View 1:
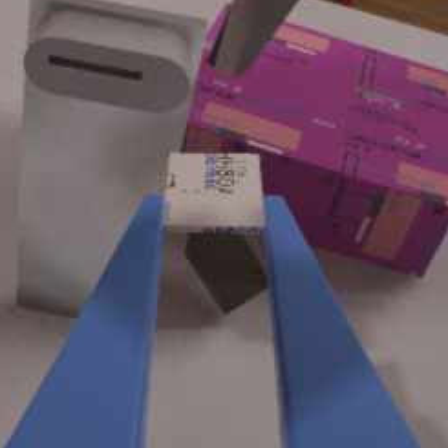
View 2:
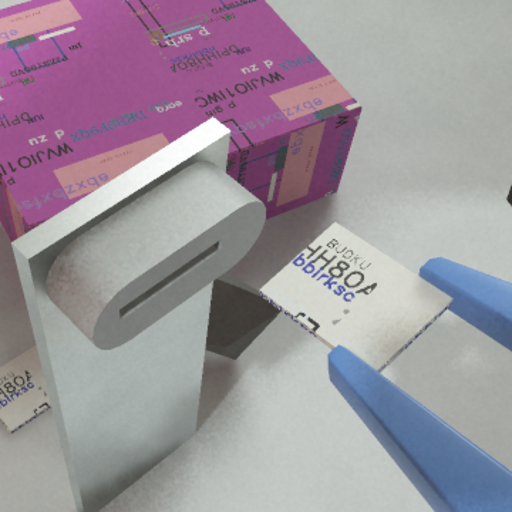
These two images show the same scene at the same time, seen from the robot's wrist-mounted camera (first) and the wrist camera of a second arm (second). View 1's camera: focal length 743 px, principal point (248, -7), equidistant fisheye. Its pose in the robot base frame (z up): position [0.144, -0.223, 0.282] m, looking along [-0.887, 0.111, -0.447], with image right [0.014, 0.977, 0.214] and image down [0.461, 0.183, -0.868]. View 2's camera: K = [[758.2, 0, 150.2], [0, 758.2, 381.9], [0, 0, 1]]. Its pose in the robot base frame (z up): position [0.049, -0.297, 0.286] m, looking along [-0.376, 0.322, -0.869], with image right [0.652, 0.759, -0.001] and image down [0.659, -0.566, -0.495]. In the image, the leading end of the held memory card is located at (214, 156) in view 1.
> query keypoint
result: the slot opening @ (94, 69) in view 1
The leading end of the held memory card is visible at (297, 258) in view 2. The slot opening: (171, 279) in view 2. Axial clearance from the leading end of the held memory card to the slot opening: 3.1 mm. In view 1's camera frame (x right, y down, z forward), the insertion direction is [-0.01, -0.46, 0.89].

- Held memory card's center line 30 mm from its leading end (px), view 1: (213, 224)
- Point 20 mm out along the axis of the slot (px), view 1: (81, 115)
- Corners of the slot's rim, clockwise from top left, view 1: (48, 55), (142, 73), (140, 82), (48, 64)
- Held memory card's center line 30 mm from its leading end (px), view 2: (405, 333)
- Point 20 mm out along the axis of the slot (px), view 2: (246, 347)
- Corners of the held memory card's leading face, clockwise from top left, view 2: (258, 289), (334, 221), (334, 227), (259, 294)
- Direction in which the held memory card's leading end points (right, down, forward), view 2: [-0.64, -0.60, 0.48]
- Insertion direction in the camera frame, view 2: [-0.65, -0.66, 0.38]
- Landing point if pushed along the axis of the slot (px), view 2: (287, 249)
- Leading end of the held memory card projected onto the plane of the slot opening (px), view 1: (214, 149)
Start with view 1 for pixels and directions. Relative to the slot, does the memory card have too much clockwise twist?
No.
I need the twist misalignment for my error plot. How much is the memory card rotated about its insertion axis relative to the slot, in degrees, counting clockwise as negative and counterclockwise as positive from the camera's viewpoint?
10.5°
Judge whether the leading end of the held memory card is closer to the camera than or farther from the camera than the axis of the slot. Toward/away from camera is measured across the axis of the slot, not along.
Farther
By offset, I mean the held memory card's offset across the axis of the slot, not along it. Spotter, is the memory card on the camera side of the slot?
No
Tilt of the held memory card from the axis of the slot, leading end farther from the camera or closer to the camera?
Farther
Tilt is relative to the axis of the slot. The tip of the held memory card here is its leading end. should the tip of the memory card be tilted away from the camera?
no
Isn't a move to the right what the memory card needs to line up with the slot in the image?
No
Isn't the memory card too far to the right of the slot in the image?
Yes
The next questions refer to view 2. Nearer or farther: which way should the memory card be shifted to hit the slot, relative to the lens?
Nearer
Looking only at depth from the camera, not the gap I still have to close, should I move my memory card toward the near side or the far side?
Toward the near side.
